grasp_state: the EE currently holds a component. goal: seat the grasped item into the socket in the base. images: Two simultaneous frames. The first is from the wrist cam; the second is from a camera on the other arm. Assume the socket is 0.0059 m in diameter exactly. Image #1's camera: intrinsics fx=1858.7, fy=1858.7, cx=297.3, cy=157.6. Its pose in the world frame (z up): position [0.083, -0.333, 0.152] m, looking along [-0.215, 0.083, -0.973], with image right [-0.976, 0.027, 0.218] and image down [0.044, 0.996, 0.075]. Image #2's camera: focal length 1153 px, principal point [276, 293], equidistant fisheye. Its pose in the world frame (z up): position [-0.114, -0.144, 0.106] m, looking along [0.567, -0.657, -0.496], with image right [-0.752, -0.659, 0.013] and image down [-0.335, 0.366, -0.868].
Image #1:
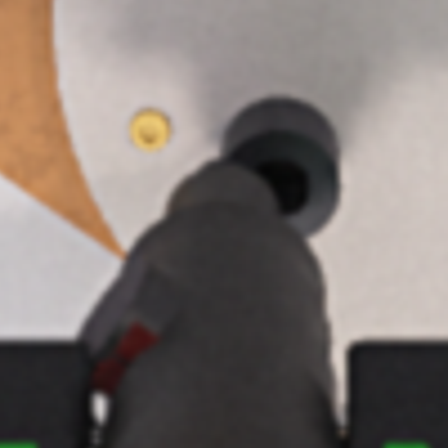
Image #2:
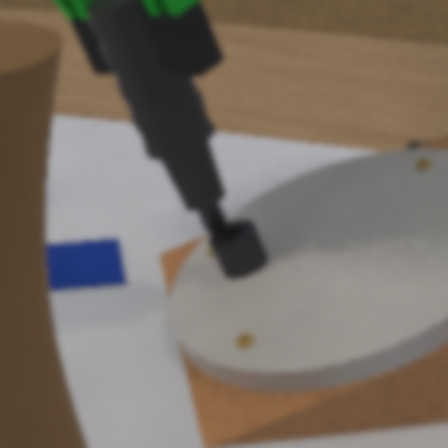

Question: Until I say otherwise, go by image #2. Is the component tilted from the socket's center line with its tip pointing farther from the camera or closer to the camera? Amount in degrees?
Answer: farther, 1.7°
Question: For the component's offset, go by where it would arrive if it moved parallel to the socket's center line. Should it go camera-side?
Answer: Yes.
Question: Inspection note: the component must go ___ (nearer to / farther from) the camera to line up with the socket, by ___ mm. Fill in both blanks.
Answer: Nearer to, 4.6 mm
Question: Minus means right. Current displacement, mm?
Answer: 2.6 mm
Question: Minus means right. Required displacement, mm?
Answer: -2.6 mm
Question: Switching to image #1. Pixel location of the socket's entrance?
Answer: [279, 188]
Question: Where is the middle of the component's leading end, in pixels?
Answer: [221, 183]
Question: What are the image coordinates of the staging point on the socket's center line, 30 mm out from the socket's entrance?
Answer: [275, 336]
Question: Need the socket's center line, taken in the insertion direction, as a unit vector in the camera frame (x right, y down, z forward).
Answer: [0.00, -0.36, 0.93]
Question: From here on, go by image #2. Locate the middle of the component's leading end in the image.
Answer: [217, 228]
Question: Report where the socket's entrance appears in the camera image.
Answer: [231, 232]
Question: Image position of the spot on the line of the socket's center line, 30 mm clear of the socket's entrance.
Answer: [182, 122]
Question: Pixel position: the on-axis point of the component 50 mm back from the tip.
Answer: [139, 41]
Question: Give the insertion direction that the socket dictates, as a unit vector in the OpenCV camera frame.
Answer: [0.34, 0.78, 0.52]
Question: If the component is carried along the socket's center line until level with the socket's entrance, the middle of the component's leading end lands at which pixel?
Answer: [217, 228]
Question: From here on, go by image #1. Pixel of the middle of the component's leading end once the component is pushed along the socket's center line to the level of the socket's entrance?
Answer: [221, 182]
